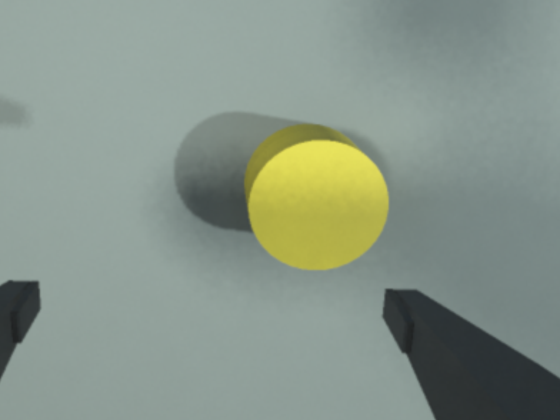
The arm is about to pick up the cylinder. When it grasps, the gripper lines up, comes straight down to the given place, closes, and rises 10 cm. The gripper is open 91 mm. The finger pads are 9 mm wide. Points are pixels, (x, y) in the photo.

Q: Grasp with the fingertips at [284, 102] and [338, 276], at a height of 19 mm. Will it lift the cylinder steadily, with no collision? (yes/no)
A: yes
